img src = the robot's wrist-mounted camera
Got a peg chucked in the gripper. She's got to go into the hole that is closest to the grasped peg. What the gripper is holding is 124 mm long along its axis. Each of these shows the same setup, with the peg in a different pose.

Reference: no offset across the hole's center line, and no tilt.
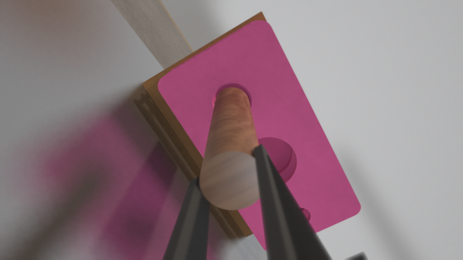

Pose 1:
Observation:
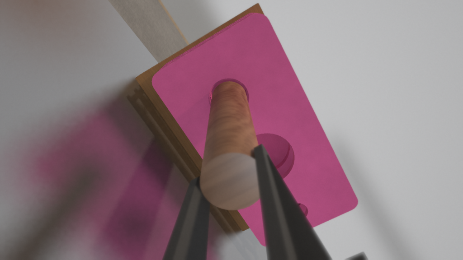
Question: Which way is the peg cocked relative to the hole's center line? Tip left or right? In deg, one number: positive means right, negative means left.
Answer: 0
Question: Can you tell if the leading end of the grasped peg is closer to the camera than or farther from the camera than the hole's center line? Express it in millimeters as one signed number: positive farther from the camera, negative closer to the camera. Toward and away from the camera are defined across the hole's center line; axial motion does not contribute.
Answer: -0.2
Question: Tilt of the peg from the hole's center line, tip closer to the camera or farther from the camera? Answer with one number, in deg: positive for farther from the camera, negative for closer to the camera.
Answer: 0
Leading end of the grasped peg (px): (229, 98)
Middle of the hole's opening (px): (228, 98)
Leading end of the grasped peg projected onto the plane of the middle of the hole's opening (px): (229, 98)

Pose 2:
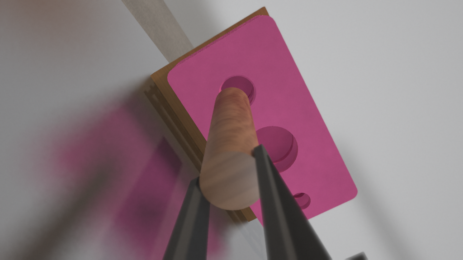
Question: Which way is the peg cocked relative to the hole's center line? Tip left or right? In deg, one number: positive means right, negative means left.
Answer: +1
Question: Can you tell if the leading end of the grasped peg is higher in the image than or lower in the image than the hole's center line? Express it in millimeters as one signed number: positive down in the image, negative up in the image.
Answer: +3.2
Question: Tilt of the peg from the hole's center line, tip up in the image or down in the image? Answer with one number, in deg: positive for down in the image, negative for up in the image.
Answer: +1
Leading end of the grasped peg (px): (232, 104)
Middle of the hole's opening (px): (237, 93)
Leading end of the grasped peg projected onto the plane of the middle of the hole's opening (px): (231, 96)

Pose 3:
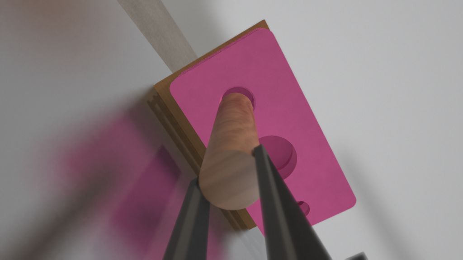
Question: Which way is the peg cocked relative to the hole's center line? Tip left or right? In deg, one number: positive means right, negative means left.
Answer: +1
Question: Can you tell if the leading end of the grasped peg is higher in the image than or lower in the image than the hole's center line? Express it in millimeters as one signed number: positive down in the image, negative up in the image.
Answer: -2.1
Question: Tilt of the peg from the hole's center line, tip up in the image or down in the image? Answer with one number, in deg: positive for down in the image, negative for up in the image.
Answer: +2
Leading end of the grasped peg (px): (235, 109)
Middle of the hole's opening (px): (237, 103)
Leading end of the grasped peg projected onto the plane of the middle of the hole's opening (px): (235, 101)

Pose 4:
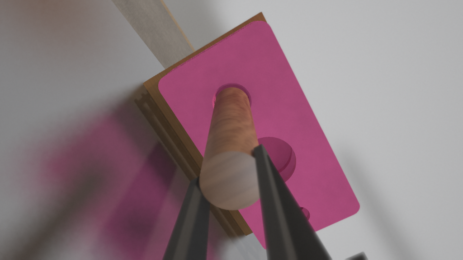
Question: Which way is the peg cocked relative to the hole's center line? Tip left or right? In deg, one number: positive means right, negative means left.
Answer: 0
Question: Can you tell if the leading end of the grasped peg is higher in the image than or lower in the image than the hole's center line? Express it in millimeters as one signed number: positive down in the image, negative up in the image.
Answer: -0.5
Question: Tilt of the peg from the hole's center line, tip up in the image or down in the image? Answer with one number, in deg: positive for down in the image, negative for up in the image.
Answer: 0
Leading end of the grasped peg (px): (232, 104)
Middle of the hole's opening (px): (231, 102)
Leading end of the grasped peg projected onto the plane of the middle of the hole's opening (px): (232, 101)

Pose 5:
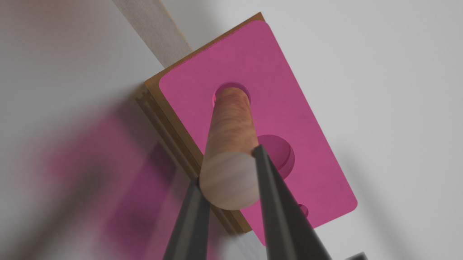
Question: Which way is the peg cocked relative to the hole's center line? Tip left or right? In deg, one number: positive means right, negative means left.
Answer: 0
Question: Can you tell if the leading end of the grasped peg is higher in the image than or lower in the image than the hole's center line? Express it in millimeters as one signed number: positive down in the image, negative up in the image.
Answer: 0.0
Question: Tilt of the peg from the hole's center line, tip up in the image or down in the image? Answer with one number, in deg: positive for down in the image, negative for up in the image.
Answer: 0
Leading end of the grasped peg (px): (232, 104)
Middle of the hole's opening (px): (231, 100)
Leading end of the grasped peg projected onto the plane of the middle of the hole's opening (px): (232, 100)
